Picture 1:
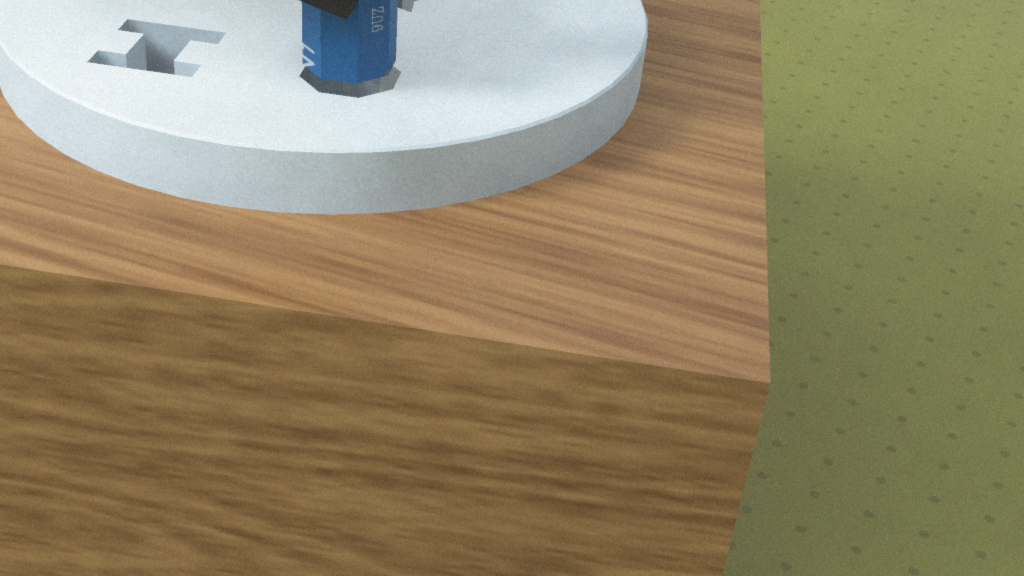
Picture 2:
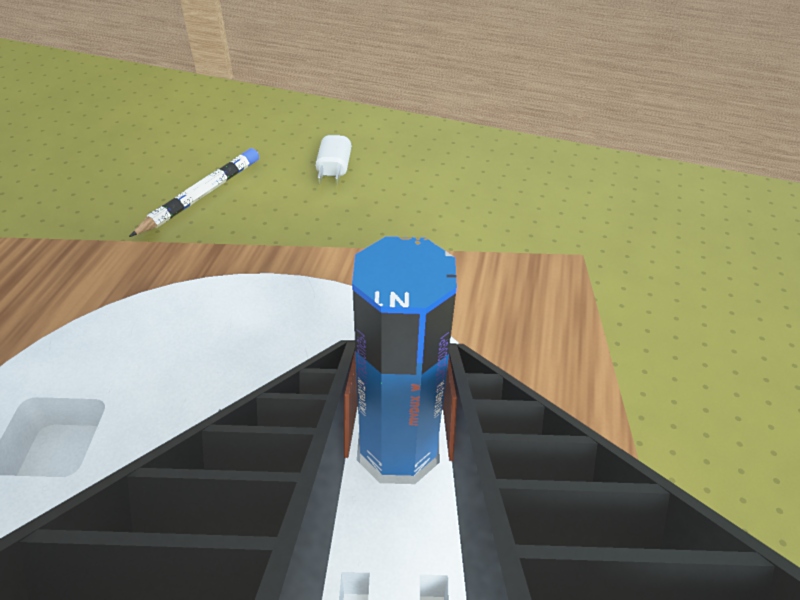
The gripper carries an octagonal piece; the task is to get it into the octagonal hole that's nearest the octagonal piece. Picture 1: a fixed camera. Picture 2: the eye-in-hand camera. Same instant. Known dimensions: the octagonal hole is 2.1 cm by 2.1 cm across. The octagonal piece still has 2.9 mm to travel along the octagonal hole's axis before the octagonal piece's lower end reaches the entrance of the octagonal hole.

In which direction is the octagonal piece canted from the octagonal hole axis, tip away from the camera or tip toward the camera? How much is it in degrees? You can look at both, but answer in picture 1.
0°
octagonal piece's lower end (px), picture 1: [349, 62]
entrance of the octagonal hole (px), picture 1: [350, 74]
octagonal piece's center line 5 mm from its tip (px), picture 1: [349, 41]
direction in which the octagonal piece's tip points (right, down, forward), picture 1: [-0.08, 0.82, 0.57]
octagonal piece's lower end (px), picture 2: [398, 441]
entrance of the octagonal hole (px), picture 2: [398, 446]
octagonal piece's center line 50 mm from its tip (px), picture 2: [403, 303]
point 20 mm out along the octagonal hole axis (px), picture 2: [400, 400]
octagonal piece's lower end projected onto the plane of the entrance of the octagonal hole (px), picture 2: [398, 447]
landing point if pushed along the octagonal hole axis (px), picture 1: [349, 73]
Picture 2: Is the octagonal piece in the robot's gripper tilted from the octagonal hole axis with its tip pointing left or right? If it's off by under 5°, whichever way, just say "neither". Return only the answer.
neither
